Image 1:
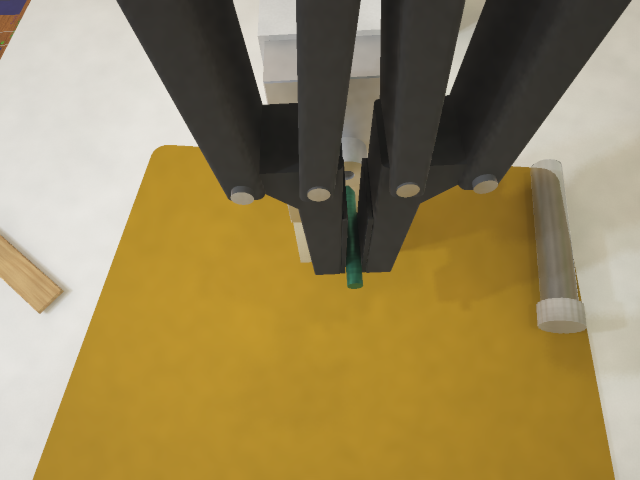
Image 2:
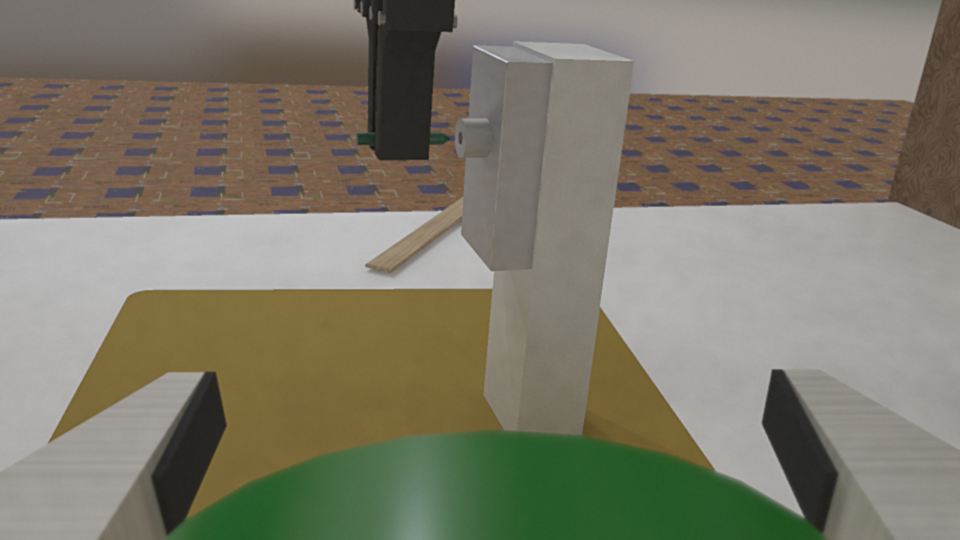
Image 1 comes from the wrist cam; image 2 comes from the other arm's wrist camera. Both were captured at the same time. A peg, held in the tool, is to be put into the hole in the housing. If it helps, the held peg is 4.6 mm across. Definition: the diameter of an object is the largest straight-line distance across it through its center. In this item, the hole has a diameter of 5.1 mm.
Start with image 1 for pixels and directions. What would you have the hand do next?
It's lined up and straight, so guide it straight in.
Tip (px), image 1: [347, 186]
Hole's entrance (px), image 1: [346, 175]
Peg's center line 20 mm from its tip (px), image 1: [351, 240]
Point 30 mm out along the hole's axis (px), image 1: [353, 257]
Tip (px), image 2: [449, 138]
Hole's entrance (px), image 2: [460, 138]
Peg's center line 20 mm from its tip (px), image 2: [396, 138]
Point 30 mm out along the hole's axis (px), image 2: [381, 138]
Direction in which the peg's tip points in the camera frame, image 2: [0.95, -0.05, 0.32]
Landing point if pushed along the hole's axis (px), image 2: [460, 138]
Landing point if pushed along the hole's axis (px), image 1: [346, 175]
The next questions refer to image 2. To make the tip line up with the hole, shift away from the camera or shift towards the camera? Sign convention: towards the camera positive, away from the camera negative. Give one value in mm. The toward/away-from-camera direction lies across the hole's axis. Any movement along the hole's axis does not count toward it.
0.1
